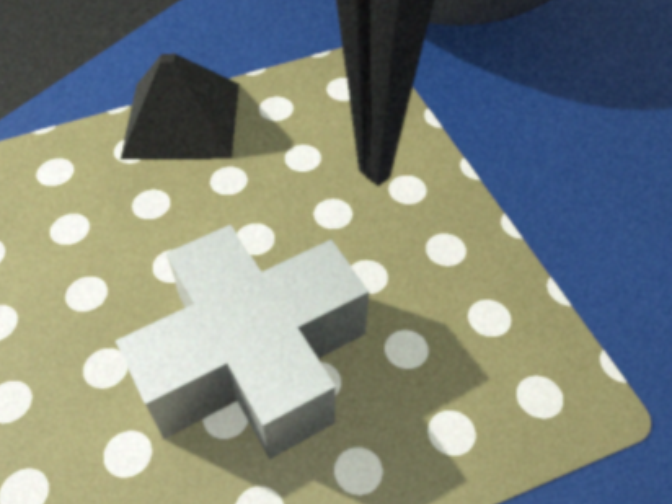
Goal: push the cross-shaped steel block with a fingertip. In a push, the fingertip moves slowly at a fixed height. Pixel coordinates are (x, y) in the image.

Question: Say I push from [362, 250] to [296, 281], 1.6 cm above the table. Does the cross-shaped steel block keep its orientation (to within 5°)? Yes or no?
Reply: No
